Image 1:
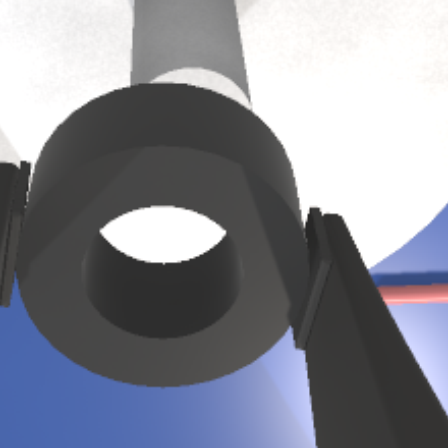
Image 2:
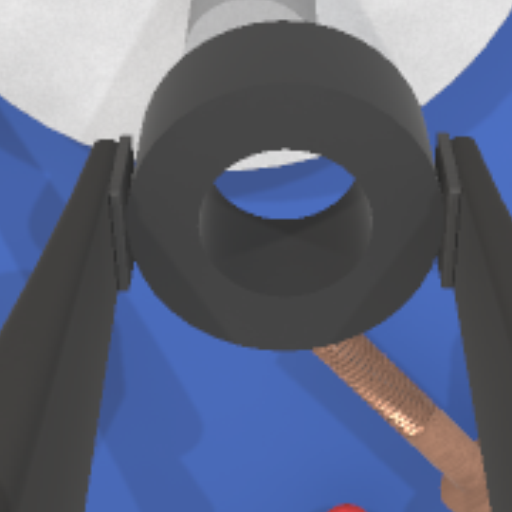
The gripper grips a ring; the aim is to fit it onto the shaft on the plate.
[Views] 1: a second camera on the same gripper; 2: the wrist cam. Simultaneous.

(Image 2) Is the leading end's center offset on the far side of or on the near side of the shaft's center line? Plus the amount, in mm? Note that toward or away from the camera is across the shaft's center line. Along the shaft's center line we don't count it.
0 mm
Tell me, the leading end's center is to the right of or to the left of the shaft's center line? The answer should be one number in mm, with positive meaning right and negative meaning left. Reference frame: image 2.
5
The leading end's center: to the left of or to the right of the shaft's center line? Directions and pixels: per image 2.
right
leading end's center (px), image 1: (163, 202)
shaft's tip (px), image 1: (191, 126)
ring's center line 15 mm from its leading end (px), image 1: (162, 259)
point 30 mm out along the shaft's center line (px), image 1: (196, 217)
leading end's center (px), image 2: (283, 152)
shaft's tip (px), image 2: (251, 60)
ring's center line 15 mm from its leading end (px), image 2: (285, 210)
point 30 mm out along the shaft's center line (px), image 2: (247, 158)
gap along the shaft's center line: 28 mm
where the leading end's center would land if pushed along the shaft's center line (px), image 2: (283, 62)
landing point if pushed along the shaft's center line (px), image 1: (162, 119)
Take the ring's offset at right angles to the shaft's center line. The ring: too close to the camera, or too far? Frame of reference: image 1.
Too close
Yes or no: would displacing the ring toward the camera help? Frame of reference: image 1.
No
